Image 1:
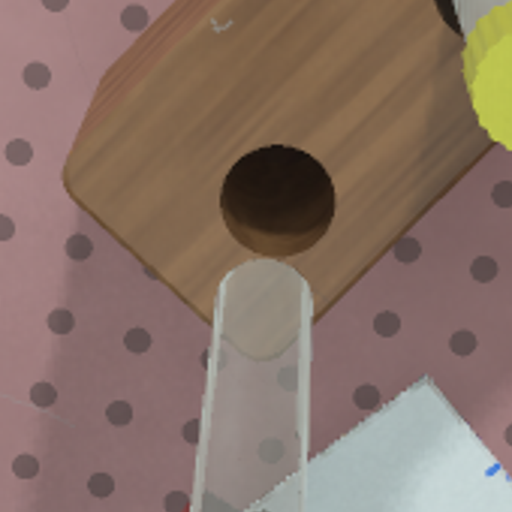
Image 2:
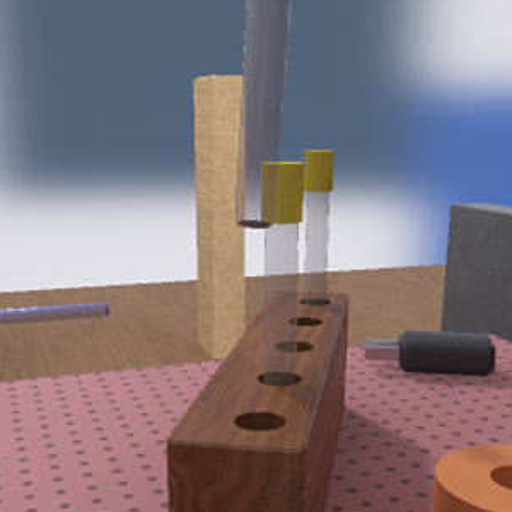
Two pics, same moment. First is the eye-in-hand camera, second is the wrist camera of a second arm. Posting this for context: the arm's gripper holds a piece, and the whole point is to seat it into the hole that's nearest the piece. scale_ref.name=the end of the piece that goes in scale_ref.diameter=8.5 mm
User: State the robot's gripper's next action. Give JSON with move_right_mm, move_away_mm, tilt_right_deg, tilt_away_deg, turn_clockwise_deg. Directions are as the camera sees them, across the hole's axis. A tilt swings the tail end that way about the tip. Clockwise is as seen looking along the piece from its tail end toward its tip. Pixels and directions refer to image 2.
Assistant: {"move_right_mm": 1.5, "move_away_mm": -1.2, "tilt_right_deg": -4, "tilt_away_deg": 6, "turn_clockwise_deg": 0}
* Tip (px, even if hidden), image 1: (264, 299)
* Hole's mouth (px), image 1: (277, 201)
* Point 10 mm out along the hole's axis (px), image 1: (276, 224)
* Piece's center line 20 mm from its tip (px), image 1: (256, 395)
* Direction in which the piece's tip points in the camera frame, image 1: [0.01, -0.37, 0.93]
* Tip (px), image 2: (254, 224)
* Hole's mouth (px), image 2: (259, 421)
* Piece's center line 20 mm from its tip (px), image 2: (260, 128)
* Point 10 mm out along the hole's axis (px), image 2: (260, 380)
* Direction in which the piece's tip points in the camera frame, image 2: [-0.07, 0.91, 0.40]
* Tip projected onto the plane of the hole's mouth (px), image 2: (253, 419)
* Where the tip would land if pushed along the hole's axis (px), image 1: (272, 184)
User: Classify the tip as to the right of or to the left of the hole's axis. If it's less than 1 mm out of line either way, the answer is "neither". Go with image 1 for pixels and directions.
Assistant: neither
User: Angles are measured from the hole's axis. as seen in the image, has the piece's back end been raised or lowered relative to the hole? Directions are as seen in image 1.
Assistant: it's been lowered.
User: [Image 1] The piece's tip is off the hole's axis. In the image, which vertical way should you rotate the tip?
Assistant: Down
